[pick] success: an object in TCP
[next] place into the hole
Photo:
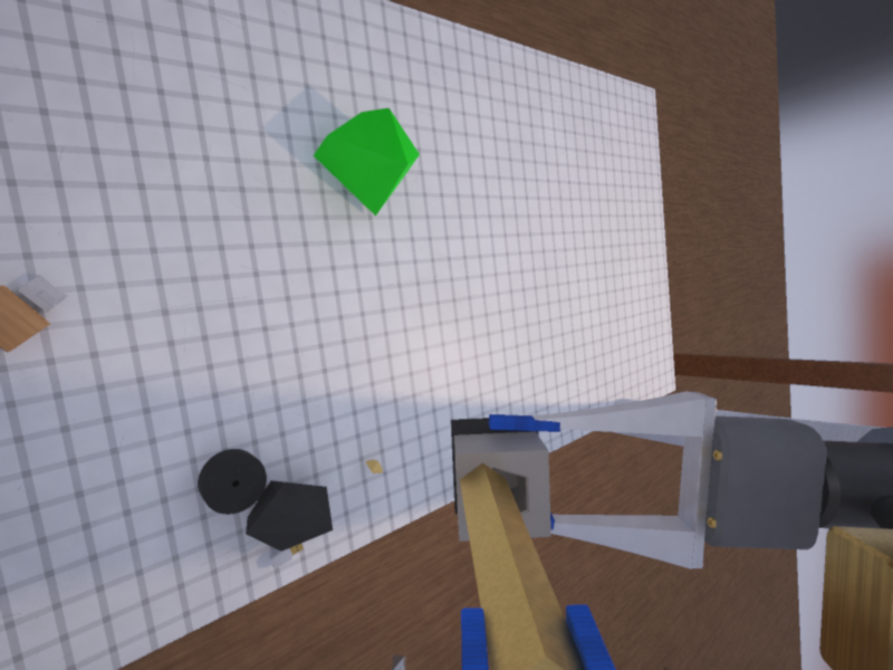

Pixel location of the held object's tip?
(482, 486)

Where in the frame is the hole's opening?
(503, 495)

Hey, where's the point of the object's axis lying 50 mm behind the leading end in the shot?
(499, 547)

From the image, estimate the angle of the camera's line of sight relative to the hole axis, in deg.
25°

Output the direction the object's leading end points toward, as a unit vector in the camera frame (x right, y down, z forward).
[-0.04, -0.08, 1.00]

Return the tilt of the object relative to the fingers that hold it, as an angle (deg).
4°

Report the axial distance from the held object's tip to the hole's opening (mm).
0.8 mm

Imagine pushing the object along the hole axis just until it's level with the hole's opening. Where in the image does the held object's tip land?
(482, 485)

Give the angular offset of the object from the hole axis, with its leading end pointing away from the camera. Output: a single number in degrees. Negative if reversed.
-1

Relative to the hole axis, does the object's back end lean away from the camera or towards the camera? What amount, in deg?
Away, 1°

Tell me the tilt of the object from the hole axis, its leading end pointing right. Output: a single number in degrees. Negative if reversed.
-2

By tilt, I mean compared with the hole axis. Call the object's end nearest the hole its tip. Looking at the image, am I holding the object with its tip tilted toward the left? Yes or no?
Yes

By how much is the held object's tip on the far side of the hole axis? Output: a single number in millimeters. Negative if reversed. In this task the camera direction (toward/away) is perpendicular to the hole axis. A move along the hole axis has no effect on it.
-7.0

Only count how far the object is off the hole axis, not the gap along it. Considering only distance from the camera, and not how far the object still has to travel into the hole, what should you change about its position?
Move it farther from the camera

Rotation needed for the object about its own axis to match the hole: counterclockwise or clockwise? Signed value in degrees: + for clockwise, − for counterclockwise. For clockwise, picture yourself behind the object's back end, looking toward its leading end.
-20

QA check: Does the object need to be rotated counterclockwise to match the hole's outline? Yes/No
Yes
